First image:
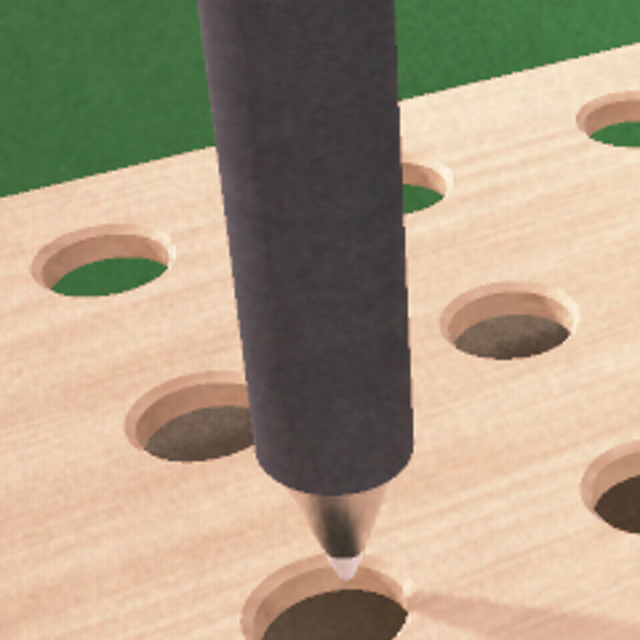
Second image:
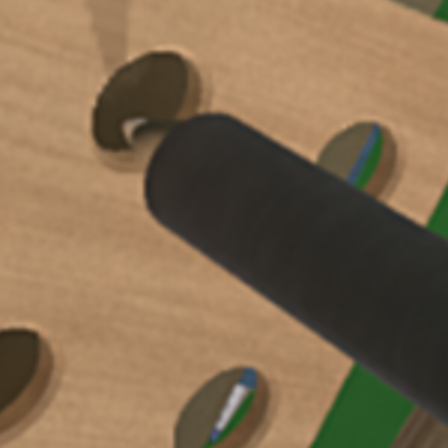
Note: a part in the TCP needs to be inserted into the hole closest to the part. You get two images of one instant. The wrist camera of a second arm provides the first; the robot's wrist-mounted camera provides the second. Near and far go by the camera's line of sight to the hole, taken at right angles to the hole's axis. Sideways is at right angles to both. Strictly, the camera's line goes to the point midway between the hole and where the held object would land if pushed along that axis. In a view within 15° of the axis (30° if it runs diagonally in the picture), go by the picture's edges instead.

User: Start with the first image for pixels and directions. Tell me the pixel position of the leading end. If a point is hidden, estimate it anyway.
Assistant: (346, 574)
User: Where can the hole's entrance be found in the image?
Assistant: (329, 608)
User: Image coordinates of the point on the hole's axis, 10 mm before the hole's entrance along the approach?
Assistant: (310, 531)
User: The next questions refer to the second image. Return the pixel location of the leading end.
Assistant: (128, 126)
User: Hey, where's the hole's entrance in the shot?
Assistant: (152, 109)
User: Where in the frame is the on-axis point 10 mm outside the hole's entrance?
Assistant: (195, 144)
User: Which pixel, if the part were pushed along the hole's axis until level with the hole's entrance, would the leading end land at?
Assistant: (123, 121)
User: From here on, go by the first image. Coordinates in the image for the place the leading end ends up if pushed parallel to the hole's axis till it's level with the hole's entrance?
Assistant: (348, 584)
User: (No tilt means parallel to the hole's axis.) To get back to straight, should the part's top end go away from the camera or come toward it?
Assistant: Away
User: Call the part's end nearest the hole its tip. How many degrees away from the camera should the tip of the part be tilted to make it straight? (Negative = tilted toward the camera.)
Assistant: -4°
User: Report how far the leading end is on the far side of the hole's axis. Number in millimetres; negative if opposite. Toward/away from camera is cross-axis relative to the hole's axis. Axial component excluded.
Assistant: 2.9
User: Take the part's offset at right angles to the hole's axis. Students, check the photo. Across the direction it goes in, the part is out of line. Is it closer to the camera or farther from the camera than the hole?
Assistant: Farther
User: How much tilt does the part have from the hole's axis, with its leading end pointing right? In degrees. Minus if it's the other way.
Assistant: -6
